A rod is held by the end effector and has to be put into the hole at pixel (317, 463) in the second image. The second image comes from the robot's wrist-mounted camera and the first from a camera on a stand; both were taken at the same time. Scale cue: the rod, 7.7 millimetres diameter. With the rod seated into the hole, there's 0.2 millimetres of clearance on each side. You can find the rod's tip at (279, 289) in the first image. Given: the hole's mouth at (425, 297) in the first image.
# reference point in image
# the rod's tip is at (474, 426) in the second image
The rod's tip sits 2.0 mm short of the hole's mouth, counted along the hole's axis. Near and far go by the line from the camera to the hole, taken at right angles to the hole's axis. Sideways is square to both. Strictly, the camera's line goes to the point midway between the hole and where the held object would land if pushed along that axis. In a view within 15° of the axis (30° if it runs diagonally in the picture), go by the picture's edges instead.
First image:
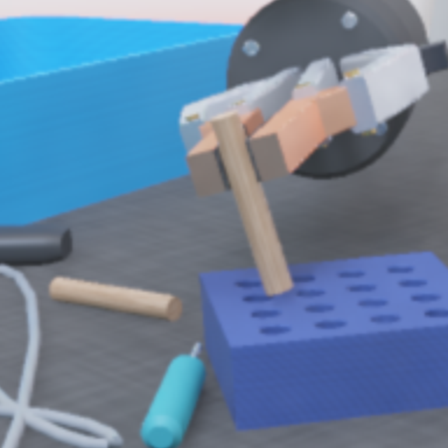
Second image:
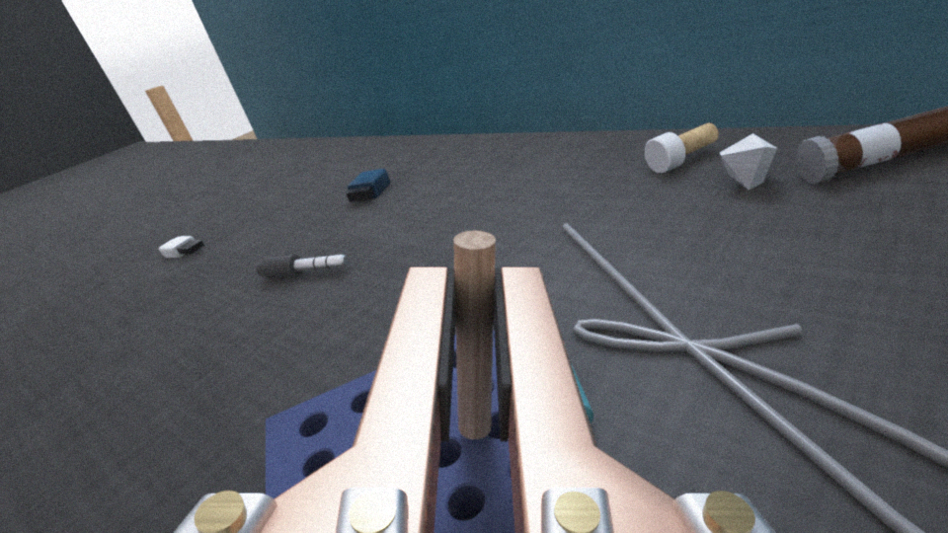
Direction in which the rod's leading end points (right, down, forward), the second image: [0.00, 0.86, 0.51]
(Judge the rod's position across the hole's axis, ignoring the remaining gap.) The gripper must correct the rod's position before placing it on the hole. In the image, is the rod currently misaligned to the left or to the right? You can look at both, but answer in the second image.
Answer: To the right
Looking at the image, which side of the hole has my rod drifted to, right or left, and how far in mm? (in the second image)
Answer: Right, 35.9 mm
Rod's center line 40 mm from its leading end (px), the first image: (233, 147)
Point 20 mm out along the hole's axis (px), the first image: (423, 224)
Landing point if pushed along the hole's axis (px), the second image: (476, 432)
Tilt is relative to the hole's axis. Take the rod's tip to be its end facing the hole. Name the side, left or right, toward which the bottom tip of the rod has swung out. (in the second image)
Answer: left
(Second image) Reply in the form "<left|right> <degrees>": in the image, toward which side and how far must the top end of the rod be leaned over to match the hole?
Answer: left 13
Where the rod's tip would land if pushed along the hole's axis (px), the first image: (279, 296)
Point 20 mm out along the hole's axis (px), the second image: (281, 405)
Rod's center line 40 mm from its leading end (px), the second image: (474, 279)
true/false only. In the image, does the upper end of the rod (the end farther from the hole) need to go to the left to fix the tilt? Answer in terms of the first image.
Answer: false
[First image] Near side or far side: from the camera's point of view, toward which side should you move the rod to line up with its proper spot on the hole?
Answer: Near side
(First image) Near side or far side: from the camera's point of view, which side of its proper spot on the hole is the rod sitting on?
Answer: Far side
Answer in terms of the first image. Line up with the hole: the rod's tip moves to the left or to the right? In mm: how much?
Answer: Right, 39.4 mm
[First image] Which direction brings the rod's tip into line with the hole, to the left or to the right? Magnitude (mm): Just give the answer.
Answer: Right, 39.4 mm
